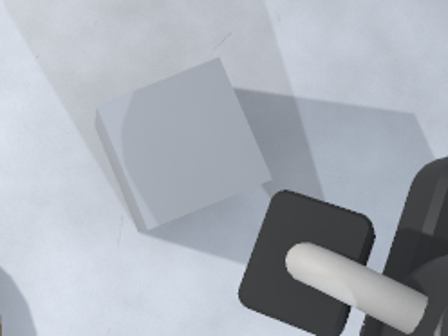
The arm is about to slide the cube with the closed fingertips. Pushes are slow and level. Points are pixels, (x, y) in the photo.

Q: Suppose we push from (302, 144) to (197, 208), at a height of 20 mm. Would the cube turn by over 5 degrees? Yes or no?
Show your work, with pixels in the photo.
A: In the photo, it goes mostly left.
The center of mass is at (176, 150).
The push's line passes below the center of mass.
Pushing left, below the center of mass, turns it clockwise.
Answer: Yes
